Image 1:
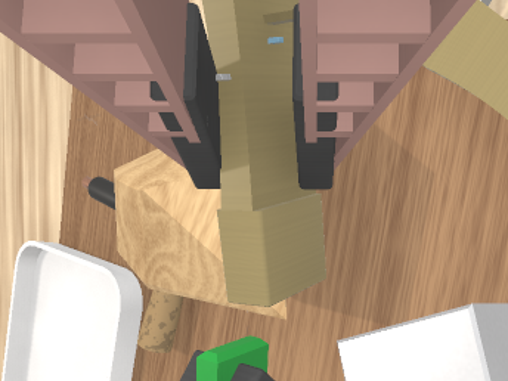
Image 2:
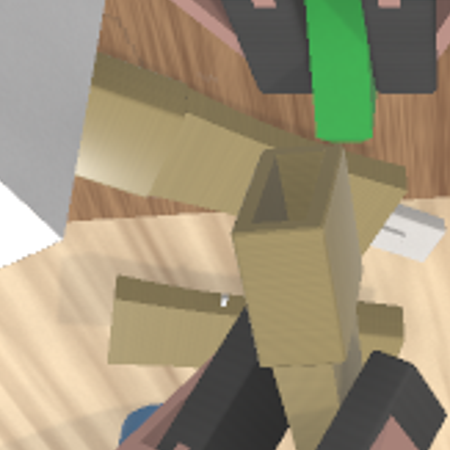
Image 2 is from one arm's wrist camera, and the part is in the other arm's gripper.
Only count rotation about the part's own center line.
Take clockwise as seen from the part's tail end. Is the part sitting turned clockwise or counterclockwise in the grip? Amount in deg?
Clockwise, 31°

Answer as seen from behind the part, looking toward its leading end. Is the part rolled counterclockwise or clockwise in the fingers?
Clockwise

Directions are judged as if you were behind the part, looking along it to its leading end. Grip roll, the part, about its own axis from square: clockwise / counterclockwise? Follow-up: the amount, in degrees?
Clockwise, 31°
